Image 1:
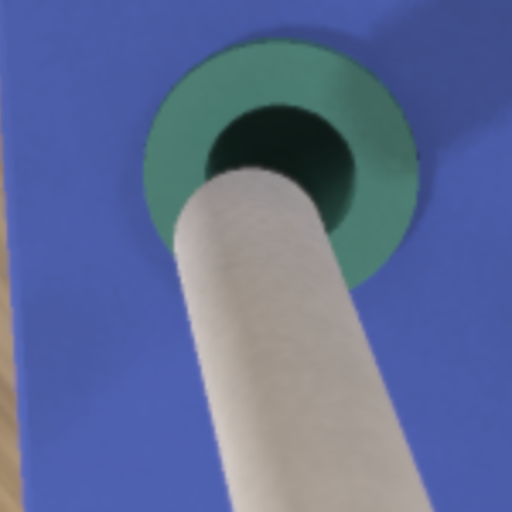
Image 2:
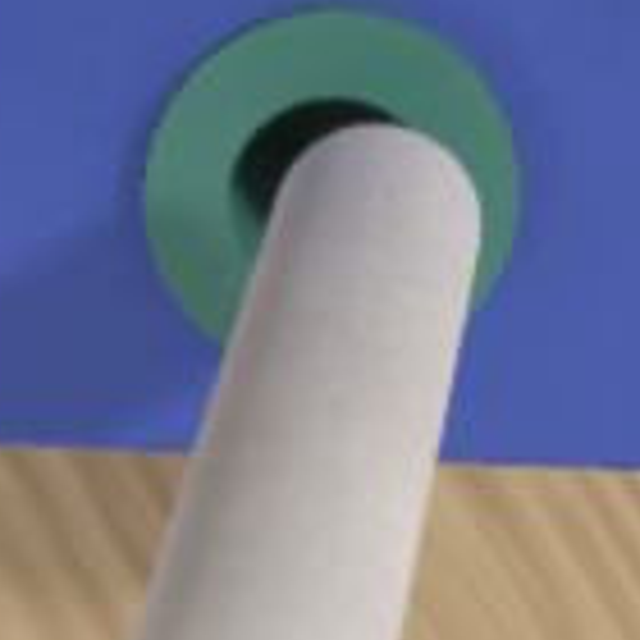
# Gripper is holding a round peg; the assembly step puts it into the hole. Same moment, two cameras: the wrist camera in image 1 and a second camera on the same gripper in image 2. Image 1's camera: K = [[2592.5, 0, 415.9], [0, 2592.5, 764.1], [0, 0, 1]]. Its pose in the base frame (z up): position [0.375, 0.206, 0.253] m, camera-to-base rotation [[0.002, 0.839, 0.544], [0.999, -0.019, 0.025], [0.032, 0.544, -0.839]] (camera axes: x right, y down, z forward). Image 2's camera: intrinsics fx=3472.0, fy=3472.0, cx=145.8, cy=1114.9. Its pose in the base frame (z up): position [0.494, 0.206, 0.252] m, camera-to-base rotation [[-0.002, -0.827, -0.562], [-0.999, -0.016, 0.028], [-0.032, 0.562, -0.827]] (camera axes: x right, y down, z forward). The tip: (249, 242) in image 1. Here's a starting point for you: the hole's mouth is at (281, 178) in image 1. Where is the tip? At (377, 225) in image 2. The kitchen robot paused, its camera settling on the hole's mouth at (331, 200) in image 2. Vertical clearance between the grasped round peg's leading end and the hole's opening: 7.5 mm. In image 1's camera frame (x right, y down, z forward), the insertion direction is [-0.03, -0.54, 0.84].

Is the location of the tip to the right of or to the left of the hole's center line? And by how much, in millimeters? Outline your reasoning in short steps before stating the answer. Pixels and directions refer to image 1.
Tip at (249, 242), hole at (281, 178)
Gap along the axis ≈ 7.5 mm
Pushed straight in, it lands at (251, 200)
Its miss has a component of 28.5 px to the left
Scale that way ≈ 15.12 px/mm
Offset = 28.5 / 15.12 = 1.9 mm
=> left, 1.9 mm
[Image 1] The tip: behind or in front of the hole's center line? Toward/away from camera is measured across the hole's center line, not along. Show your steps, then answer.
Image 1: tip at (249, 242), hole at (281, 178)
Image 2: tip at (377, 225), hole at (331, 200)
Let g be the gap along the axis, d the offset away from image 1's camera, and s the offset to the right in image 1
s ≈ -1.9 mm
In image 1 it looks 4.1 mm out along the axis: 0.35 g + 0.94 d + 0.01 s = 4.1
In image 2 it looks 1.2 mm out along the axis: 0.33 g - 0.93 d - 0.13 s = 1.2
Solving: g = 7.4 mm, d = 1.6 mm
=> behind
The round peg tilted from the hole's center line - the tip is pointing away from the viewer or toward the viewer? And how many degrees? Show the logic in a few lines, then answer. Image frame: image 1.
If it were straight, the round peg would be seen about 22° from end-on
It's seen about 20° from end-on
Its rear end leans 22 - 20 = 2° toward the viewer, so its tip points away from the viewer
=> away, 2°
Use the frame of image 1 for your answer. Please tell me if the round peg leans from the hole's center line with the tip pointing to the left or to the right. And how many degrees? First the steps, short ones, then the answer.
Tip at (249, 242)
30 mm back along its center line: (304, 425)
If it were straight, that would be at (236, 449)
The difference has a component of 66.9 px to the right
At about 18.47 px/mm, that's 66.9 / 18.47 = 3.6 mm
Its rear end leans asin(3.6 / 30) = 7° that way, so its tip points to the left
=> left, 7°
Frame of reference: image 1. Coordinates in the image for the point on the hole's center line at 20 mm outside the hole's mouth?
(277, 297)
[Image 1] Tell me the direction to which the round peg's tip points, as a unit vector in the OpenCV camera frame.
[-0.16, -0.50, 0.85]
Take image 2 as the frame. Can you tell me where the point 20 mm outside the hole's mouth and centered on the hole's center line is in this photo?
(337, 358)
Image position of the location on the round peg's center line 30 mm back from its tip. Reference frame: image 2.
(299, 518)
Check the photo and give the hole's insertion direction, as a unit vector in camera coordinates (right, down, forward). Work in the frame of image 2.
[0.03, -0.56, 0.83]
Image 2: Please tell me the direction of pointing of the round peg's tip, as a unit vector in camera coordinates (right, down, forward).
[0.16, -0.59, 0.79]
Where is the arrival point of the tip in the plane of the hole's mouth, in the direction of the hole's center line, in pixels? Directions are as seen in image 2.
(373, 171)
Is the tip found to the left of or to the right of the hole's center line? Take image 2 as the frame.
right
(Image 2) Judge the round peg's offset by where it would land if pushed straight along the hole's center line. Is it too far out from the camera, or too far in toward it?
Too far in toward the camera, 1.3 mm.
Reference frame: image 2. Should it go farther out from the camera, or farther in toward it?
Farther out from the camera, 1.3 mm.
